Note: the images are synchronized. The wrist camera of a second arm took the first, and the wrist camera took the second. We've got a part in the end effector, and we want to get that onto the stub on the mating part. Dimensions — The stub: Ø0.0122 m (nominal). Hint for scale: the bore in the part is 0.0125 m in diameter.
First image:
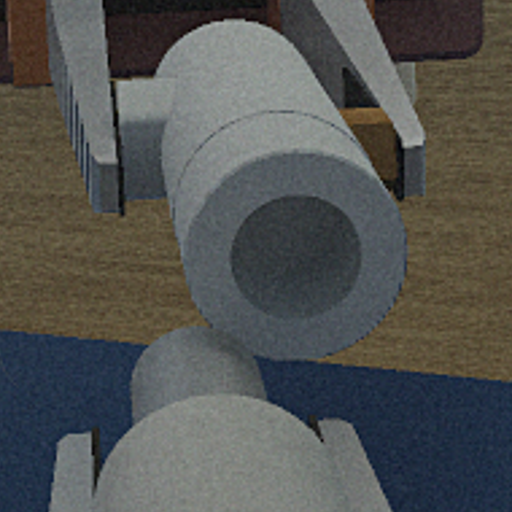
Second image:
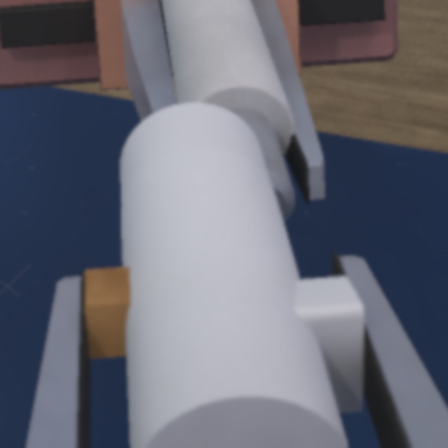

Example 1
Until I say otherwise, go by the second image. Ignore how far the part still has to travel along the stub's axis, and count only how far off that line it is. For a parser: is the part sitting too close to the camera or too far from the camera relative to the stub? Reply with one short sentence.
It is too close to the camera.
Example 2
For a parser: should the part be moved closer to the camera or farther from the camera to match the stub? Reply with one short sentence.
It should be moved farther from the camera.
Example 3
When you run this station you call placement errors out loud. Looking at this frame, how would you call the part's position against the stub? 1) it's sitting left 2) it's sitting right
1
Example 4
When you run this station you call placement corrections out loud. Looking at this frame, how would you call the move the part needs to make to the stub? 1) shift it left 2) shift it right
2
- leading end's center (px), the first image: [296, 257]
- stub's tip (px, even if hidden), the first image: [194, 379]
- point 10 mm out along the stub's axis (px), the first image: [186, 333]
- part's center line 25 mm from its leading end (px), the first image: [261, 172]
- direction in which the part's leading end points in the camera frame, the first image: [0.02, 0.17, -0.98]
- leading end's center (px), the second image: [191, 164]
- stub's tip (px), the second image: [258, 208]
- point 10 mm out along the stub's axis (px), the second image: [269, 250]
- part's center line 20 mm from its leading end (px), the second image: [205, 251]
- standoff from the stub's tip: 2.3 mm
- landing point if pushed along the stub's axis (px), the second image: [189, 155]
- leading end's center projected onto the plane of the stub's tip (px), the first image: [300, 267]
